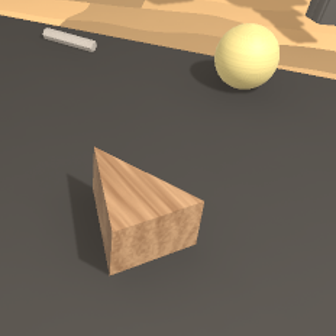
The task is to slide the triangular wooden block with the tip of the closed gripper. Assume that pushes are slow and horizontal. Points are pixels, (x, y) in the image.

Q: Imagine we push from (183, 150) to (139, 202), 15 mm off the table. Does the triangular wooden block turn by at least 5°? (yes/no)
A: no
